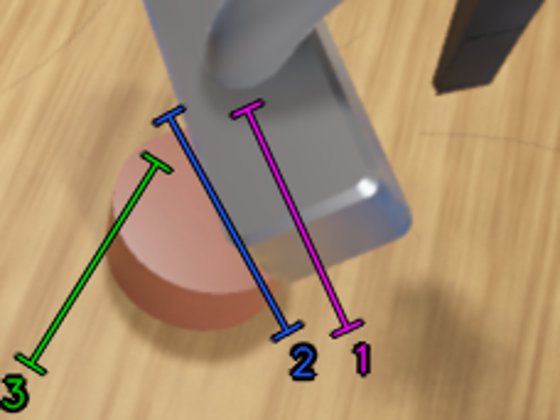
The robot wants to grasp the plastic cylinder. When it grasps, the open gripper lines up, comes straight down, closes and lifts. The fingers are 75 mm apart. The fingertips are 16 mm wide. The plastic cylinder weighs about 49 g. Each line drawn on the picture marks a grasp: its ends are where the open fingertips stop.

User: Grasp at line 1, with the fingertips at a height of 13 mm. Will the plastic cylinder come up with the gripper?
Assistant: No.
